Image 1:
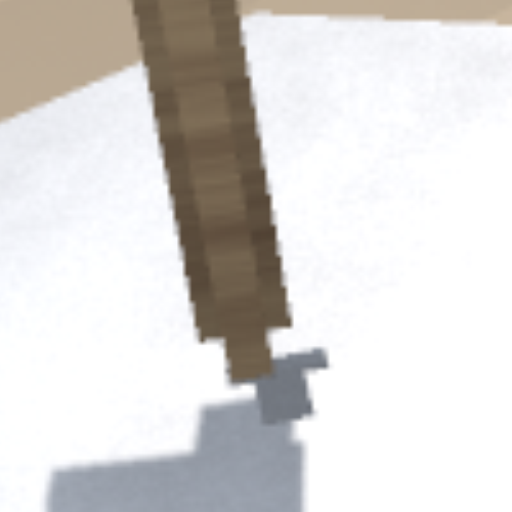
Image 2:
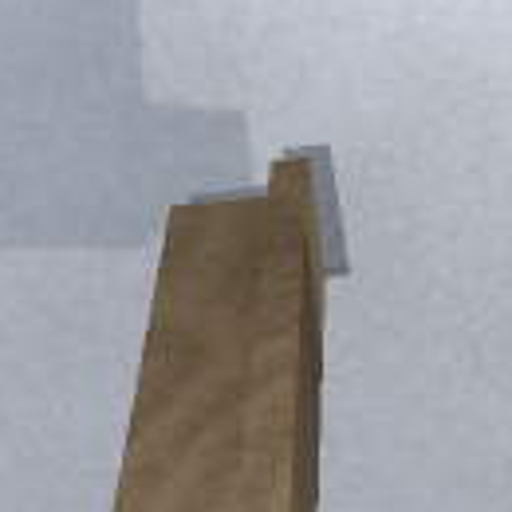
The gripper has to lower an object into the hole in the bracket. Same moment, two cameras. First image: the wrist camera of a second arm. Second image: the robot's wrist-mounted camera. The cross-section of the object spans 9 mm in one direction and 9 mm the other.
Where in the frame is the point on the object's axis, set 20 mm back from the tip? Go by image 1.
(218, 186)
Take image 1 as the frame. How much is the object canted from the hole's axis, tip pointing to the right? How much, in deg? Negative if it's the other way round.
0
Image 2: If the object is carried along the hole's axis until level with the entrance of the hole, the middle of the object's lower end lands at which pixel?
(250, 187)
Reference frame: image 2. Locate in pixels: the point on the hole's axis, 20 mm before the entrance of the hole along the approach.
(253, 367)
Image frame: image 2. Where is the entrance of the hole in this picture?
(267, 220)
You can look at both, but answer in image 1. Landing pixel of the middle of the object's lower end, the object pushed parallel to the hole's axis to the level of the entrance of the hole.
(257, 398)
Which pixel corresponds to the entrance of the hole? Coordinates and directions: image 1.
(281, 388)
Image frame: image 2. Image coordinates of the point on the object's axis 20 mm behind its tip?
(228, 383)
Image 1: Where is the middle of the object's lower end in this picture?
(248, 351)
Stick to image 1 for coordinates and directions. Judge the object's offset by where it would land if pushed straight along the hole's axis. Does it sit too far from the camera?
No.
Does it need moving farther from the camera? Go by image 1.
Yes.
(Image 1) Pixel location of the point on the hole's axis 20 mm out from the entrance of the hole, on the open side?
(253, 228)
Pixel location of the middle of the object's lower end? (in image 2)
(246, 226)
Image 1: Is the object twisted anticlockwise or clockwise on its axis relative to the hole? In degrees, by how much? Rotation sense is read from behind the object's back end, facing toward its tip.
Clockwise, 2°
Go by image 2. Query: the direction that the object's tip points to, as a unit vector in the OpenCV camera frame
[-0.01, -0.36, 0.93]
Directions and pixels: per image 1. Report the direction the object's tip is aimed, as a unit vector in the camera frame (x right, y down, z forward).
[0.04, 0.78, 0.63]
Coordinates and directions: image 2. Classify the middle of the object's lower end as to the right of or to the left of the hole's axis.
Left
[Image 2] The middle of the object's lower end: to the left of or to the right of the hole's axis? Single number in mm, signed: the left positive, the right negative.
1.3
